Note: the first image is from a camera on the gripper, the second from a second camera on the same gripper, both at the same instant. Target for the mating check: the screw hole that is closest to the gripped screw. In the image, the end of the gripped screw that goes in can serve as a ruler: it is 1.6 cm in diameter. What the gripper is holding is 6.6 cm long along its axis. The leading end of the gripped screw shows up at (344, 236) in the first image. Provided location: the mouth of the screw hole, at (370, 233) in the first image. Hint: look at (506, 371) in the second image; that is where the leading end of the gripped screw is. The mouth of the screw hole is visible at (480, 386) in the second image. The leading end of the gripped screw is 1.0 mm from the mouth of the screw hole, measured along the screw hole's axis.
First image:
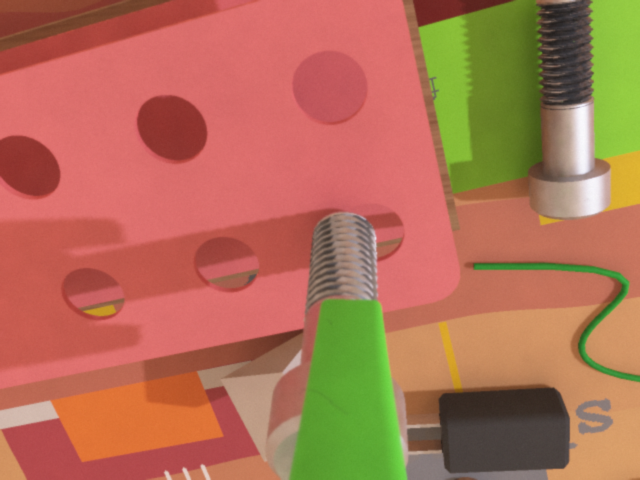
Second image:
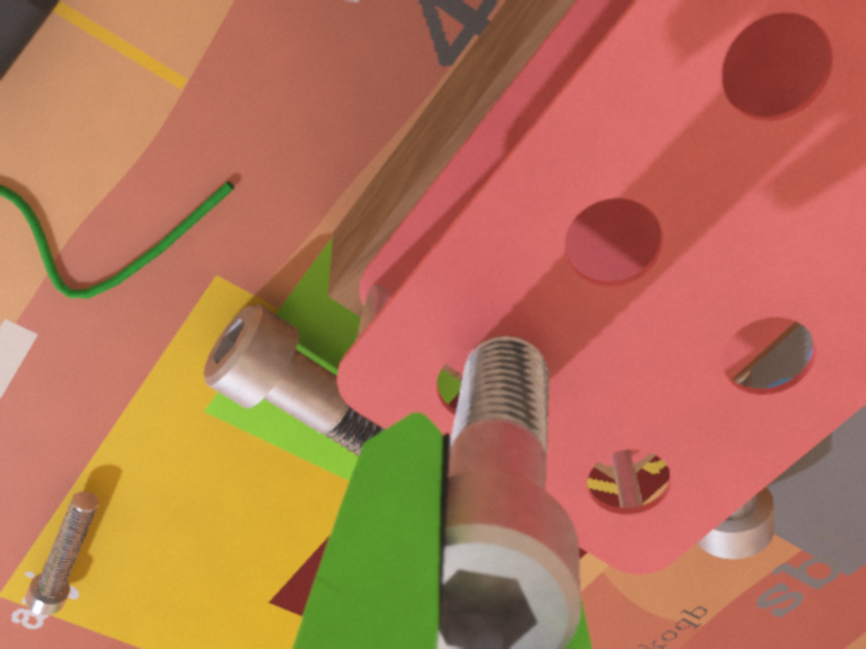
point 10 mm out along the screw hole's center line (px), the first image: (370, 254)
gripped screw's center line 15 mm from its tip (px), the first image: (342, 275)
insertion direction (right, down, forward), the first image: [0.05, -0.51, 0.86]
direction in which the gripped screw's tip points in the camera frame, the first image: [0.05, -0.61, 0.79]
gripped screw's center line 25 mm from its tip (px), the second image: (499, 441)
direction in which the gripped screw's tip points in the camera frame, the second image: [0.12, -0.42, 0.90]
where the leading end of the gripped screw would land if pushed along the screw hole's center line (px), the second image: (506, 368)
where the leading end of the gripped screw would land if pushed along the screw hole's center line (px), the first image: (344, 234)

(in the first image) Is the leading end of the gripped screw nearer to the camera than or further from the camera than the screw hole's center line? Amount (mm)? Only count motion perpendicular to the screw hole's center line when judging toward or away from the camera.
further, 0.1 mm

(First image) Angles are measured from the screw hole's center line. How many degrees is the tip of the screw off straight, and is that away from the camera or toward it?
7°, toward the camera

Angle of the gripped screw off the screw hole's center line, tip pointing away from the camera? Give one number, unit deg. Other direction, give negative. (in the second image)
6

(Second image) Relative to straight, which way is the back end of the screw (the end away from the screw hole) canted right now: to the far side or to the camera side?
Camera side
